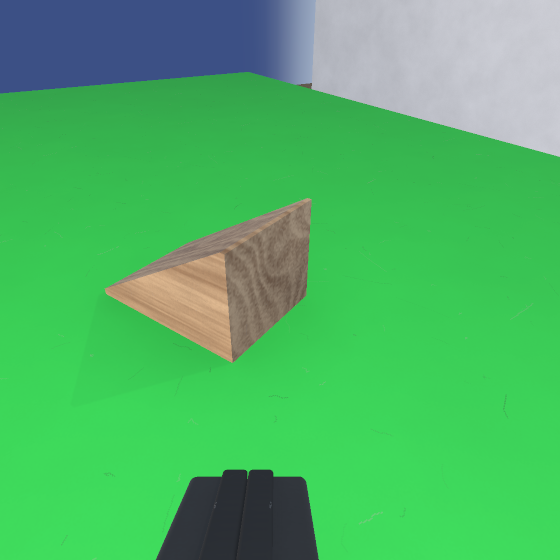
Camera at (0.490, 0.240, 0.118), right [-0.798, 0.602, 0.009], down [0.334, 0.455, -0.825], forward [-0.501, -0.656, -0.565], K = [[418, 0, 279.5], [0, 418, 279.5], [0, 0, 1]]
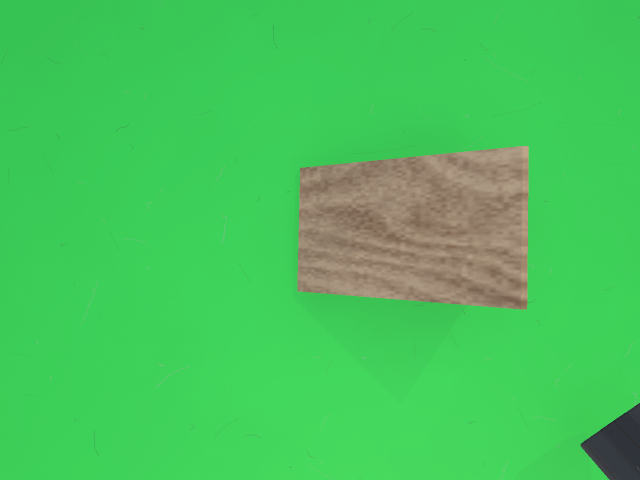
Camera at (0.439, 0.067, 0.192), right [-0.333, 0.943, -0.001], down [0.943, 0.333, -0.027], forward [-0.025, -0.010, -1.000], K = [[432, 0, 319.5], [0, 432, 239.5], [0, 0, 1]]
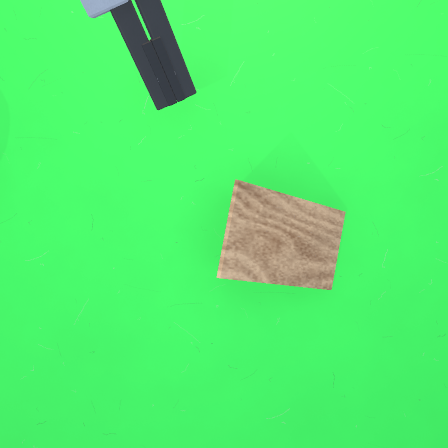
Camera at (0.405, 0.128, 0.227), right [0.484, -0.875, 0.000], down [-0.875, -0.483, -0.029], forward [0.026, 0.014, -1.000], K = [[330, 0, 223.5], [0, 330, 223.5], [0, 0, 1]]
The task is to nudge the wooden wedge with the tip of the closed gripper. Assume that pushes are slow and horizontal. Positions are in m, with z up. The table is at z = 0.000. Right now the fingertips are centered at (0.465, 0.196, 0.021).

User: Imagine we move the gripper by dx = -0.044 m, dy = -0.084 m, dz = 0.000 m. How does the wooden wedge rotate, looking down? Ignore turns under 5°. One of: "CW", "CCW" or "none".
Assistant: none

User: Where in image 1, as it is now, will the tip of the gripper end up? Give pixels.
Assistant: (224, 276)
